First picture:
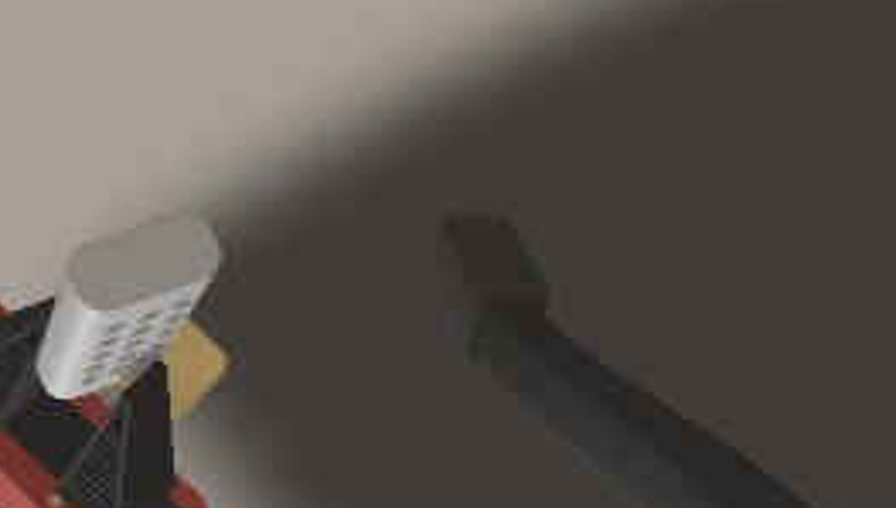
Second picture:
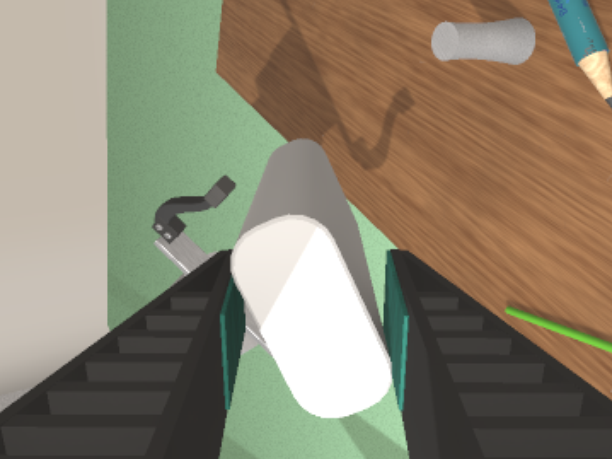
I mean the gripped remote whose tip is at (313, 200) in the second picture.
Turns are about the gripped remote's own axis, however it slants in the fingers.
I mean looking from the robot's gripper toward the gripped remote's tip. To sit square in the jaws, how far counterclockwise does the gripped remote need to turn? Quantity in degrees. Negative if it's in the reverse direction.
-24
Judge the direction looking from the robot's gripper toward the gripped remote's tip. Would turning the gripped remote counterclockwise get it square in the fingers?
No
